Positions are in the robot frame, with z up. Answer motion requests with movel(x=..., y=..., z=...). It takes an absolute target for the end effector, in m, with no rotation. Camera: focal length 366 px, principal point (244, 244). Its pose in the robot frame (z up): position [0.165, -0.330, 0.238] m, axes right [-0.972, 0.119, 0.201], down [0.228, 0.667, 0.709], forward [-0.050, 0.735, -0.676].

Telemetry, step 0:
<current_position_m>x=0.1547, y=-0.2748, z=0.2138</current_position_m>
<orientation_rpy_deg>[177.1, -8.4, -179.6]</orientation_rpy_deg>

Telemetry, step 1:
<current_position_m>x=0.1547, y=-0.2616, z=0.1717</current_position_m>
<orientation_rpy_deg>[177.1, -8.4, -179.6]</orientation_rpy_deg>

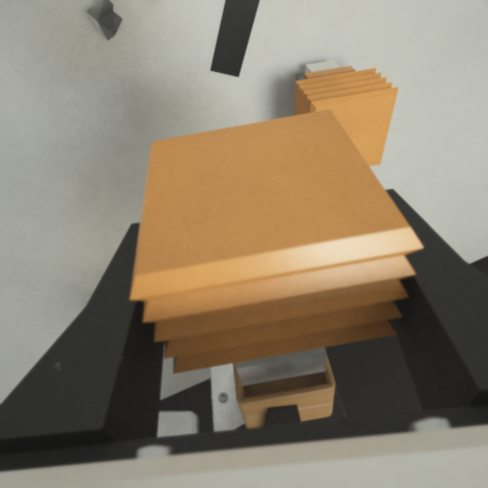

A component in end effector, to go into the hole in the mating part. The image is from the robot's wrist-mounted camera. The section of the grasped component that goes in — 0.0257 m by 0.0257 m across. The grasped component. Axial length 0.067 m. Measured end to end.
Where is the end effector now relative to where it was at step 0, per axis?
x=0.0000, y=0.0132, z=-0.0421

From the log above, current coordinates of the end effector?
x=0.1547, y=-0.2616, z=0.1717

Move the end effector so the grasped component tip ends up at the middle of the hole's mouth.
movel(x=0.1546, y=-0.2564, z=0.1720)
